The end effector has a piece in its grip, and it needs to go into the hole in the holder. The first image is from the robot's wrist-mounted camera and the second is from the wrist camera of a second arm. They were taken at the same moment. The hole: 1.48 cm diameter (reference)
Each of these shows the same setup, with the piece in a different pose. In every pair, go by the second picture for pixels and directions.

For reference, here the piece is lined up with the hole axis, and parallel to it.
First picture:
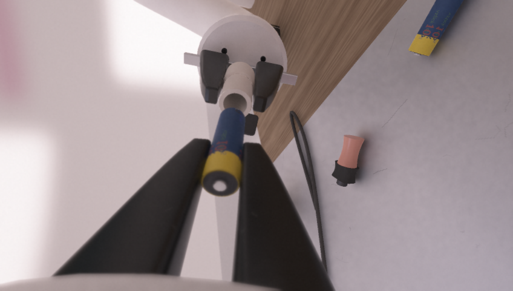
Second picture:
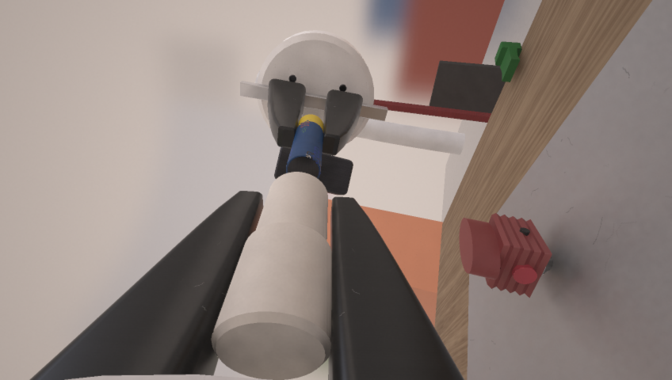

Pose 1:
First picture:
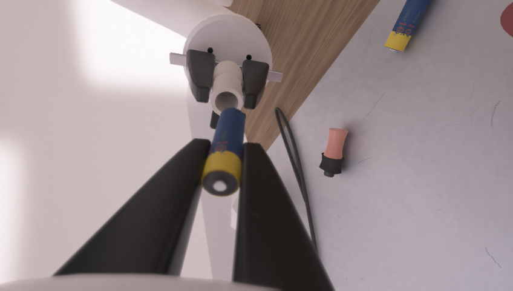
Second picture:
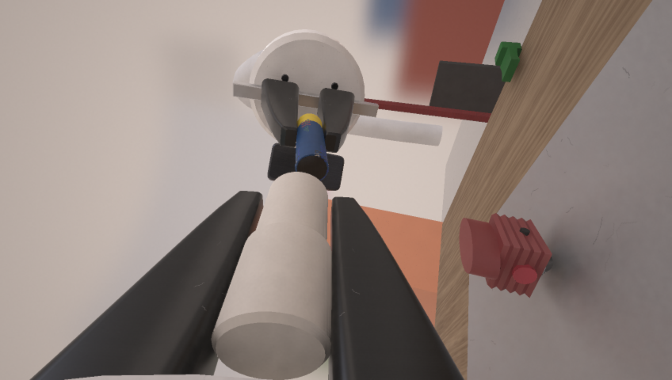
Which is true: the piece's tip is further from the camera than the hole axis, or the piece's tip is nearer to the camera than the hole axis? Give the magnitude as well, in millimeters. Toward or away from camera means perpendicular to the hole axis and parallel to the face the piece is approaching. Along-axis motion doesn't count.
1.1 mm further
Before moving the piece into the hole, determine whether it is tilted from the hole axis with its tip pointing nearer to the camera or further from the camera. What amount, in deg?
0°
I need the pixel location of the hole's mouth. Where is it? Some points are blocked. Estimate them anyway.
(298, 196)
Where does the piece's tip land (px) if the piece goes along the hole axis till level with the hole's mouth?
(308, 200)

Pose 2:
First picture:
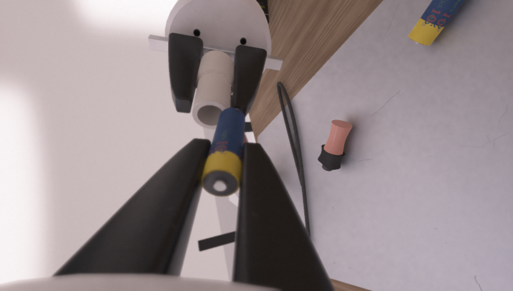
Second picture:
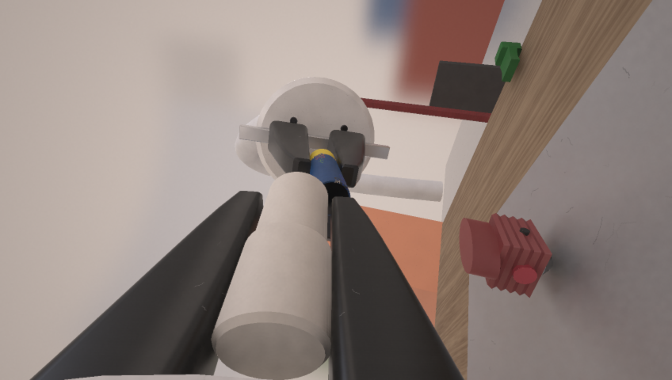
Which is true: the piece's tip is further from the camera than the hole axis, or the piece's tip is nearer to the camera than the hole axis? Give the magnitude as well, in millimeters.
1.3 mm further
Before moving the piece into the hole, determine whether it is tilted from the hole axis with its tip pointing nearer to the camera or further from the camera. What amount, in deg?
12° nearer
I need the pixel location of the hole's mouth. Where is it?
(298, 196)
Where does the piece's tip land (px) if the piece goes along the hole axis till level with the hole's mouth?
(331, 202)
